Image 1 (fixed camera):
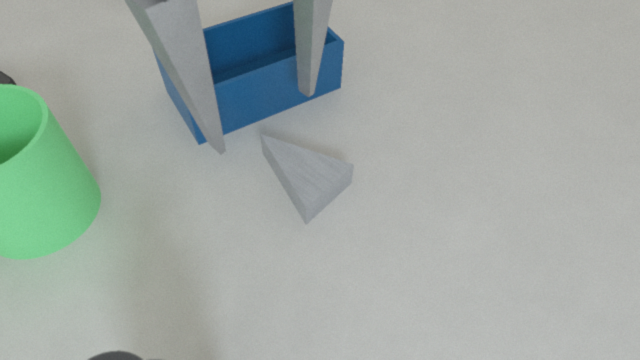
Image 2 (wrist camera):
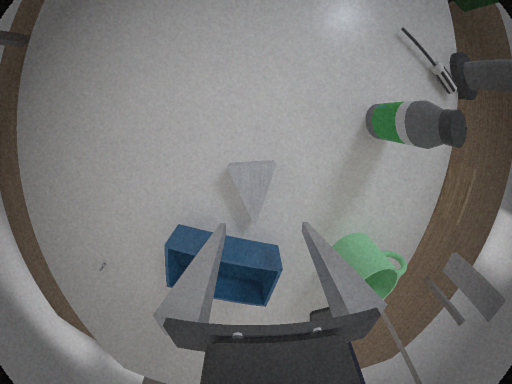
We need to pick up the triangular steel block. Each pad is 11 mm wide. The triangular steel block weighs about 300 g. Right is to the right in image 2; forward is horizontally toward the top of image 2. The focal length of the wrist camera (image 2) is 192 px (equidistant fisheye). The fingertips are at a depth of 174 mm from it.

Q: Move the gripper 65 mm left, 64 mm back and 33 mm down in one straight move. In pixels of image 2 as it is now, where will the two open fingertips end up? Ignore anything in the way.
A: (183, 255) and (237, 258)

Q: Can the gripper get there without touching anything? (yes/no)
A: no
